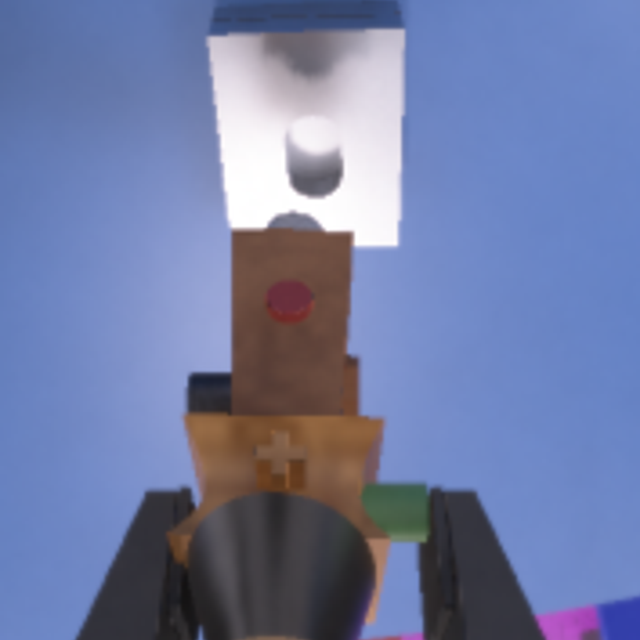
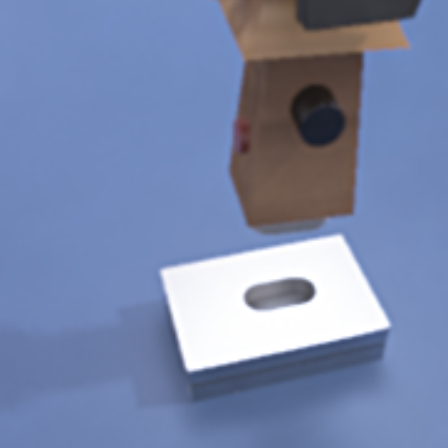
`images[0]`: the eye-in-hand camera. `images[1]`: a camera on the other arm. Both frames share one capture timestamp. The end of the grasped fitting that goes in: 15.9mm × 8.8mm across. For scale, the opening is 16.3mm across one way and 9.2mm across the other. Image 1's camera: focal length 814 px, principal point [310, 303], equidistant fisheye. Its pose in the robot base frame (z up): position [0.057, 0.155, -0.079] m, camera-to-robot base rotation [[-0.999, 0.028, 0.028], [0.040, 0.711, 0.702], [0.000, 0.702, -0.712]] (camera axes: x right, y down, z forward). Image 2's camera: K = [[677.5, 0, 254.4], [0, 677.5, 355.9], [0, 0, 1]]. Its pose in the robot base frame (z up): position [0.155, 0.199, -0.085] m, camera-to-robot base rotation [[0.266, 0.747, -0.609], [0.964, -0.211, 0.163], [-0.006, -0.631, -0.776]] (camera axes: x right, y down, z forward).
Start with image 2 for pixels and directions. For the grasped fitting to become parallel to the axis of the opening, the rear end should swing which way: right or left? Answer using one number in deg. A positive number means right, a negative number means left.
-3
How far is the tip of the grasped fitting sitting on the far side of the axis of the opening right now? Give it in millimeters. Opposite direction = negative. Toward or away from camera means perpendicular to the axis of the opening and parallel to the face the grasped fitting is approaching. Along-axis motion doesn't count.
-2.6
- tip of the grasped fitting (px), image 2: [287, 217]
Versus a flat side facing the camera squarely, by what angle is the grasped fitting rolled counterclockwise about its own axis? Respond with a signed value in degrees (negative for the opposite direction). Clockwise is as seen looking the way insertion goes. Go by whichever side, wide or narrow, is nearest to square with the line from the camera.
19
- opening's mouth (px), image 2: [280, 294]
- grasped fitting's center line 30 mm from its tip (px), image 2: [303, 58]
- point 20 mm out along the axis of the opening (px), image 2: [282, 219]
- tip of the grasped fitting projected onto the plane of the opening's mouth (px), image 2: [283, 303]
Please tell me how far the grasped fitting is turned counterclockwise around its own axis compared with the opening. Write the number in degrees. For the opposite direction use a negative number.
-2
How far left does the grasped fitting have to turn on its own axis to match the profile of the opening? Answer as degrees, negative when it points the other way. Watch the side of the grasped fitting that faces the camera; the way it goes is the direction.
-2
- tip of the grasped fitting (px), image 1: [294, 250]
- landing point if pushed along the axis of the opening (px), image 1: [296, 159]
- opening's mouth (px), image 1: [314, 159]
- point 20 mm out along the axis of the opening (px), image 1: [314, 239]
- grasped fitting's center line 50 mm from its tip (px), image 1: [281, 591]
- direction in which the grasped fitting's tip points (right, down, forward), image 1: [0.01, -0.74, 0.68]
